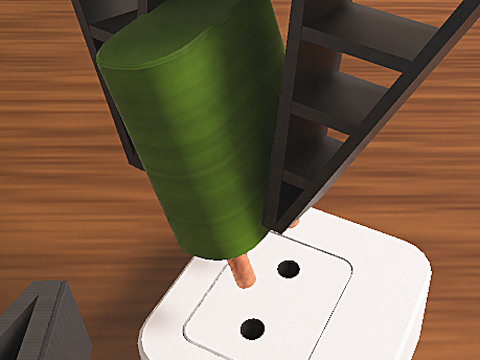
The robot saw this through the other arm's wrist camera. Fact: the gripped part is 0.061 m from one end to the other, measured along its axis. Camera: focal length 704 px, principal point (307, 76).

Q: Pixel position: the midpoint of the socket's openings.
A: (271, 297)
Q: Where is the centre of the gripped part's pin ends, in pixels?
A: (270, 251)
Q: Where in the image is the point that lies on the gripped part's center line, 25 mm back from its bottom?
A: (238, 166)
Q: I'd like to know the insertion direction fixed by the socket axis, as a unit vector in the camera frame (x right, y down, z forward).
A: [-0.02, 0.81, 0.59]
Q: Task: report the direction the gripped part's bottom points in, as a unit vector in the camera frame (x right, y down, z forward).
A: [0.24, 0.84, 0.49]
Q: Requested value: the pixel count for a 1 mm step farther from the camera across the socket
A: 3.5
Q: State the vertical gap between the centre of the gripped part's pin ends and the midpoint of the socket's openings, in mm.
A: 16.9
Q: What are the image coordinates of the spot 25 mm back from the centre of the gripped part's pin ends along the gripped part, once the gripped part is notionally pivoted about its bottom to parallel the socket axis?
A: (268, 172)
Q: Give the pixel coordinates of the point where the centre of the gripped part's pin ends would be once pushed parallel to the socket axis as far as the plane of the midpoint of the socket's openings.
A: (271, 297)
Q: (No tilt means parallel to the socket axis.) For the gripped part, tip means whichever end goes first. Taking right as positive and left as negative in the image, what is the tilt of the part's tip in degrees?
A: 14°
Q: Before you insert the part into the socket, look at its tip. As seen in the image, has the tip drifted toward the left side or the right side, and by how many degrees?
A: The right side, 14 degrees
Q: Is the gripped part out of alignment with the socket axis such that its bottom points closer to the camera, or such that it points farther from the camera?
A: Closer
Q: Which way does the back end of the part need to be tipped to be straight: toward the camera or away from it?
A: The back end needs to be tipped toward the camera.
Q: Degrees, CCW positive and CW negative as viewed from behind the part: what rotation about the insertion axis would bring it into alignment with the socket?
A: 5°
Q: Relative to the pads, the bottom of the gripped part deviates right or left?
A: Right
